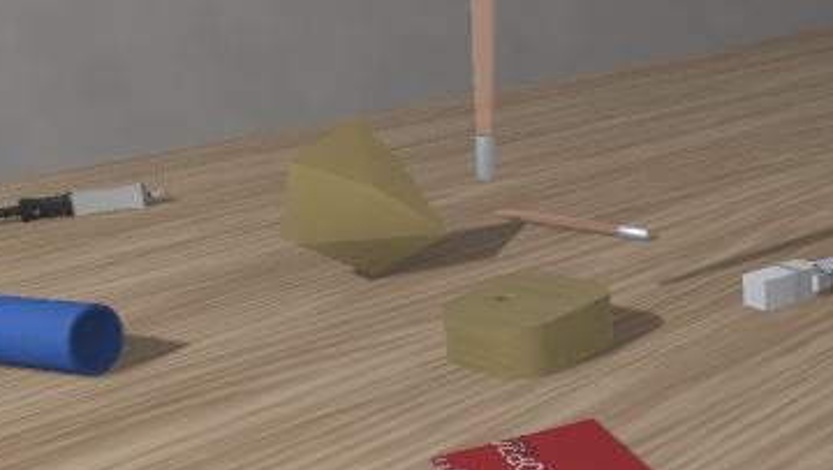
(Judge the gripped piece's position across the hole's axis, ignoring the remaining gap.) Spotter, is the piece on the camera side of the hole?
No
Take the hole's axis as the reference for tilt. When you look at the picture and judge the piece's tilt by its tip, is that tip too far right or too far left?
The tip is too far left.
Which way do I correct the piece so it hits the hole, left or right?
right
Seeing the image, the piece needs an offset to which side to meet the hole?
The right
